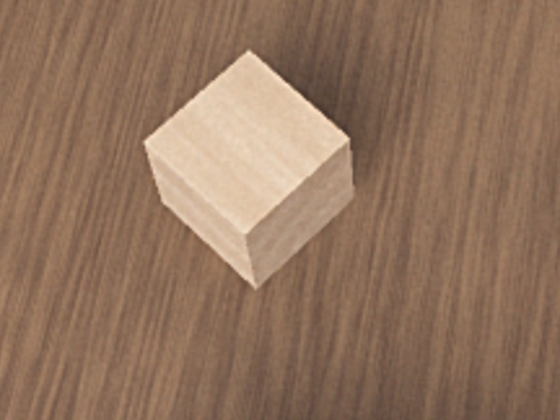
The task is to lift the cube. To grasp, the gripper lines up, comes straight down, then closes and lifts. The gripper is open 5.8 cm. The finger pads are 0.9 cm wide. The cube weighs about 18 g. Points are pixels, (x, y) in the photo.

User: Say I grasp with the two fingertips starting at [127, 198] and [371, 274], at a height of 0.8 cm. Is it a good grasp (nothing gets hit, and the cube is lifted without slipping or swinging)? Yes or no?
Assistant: Yes
